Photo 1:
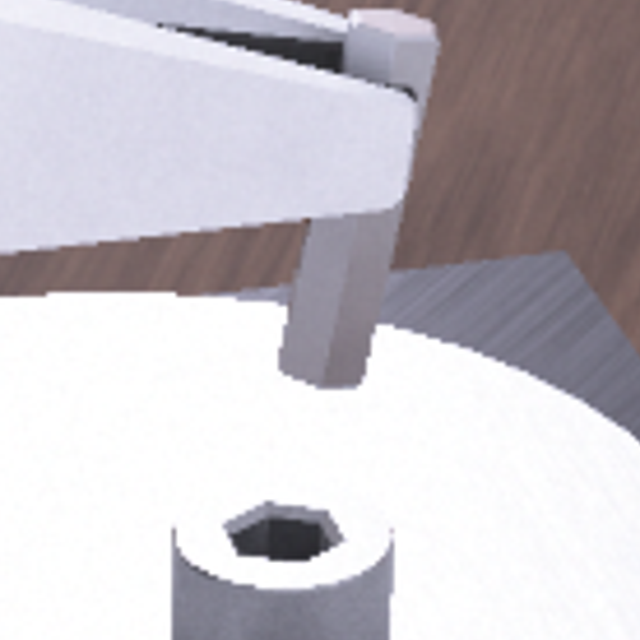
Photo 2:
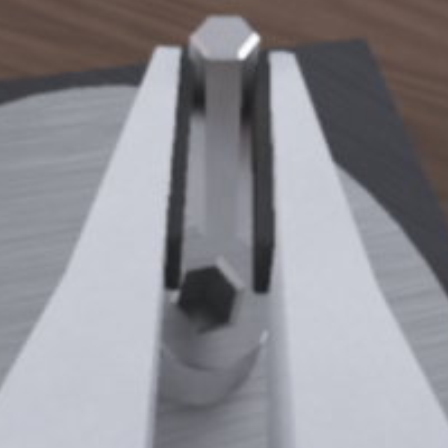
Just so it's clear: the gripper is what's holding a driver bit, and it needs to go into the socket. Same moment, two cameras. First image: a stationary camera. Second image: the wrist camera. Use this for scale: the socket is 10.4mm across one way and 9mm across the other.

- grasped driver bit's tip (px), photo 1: (319, 375)
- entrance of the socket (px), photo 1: (282, 532)
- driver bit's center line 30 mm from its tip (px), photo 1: (384, 76)
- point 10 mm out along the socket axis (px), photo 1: (285, 442)
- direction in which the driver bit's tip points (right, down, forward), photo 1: [-0.15, 0.89, 0.44]
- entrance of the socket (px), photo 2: (208, 293)
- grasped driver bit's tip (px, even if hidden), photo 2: (220, 216)
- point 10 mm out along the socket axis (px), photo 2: (218, 261)
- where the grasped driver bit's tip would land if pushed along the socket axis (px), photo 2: (204, 272)
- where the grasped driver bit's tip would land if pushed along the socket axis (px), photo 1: (314, 528)
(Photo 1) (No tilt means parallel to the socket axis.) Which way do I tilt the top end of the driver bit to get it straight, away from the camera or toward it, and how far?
Toward the camera, 9 degrees
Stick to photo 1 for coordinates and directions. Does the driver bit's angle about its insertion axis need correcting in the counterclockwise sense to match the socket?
Yes.
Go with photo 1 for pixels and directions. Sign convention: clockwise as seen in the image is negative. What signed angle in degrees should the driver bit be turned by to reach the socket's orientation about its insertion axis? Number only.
16
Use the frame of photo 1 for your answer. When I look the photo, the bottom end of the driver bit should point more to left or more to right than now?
right
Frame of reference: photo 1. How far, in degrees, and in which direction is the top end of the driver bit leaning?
10° to the right
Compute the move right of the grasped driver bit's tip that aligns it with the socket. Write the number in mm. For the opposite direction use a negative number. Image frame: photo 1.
-3
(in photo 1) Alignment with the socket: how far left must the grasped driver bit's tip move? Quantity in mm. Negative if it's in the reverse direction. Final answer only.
3
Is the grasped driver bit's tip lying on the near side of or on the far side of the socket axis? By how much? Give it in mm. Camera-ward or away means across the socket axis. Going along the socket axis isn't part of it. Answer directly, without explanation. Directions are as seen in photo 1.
far side, 1 mm
